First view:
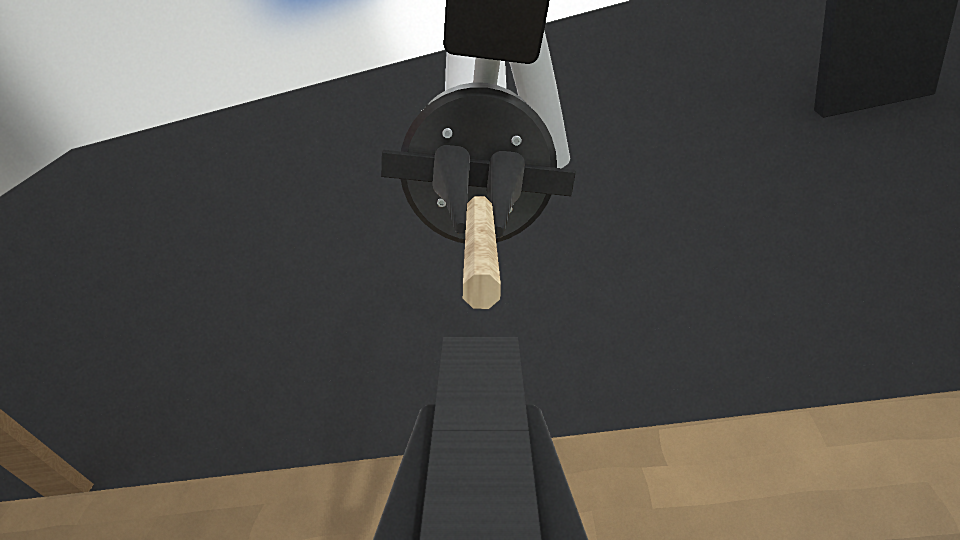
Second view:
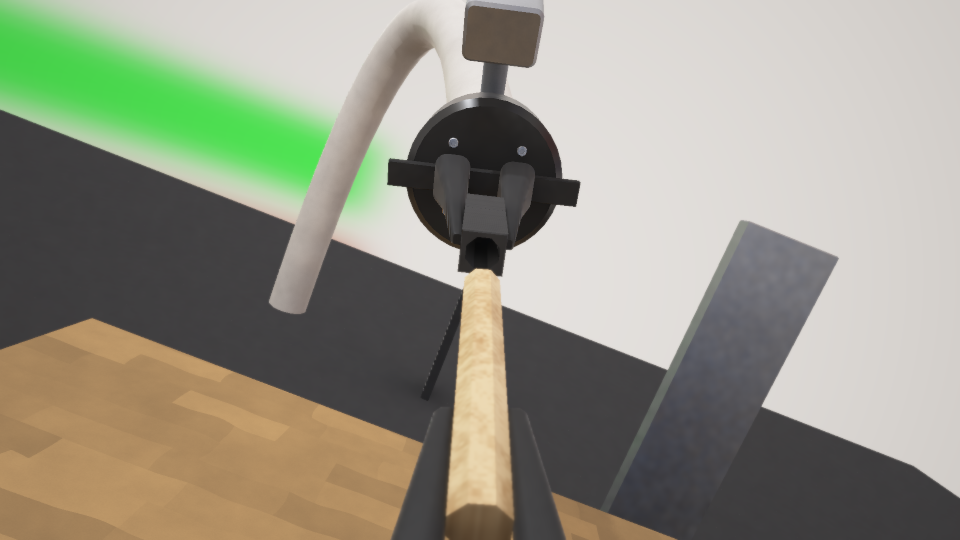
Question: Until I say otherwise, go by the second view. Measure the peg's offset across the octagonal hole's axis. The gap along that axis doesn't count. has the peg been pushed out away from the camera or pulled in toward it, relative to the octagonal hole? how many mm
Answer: pulled in toward the camera, 2 mm

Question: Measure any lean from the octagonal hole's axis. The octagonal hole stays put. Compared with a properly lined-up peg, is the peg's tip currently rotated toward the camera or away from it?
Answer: The tip is rotated 3° toward the camera.
